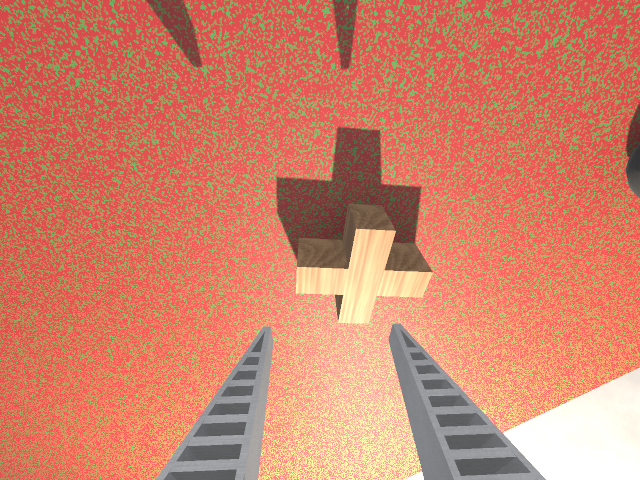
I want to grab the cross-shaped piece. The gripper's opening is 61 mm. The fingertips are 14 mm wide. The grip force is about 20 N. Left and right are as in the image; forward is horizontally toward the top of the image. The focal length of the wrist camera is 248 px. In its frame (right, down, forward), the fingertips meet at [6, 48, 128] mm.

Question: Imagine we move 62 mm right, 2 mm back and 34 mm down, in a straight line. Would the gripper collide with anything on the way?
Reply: No.
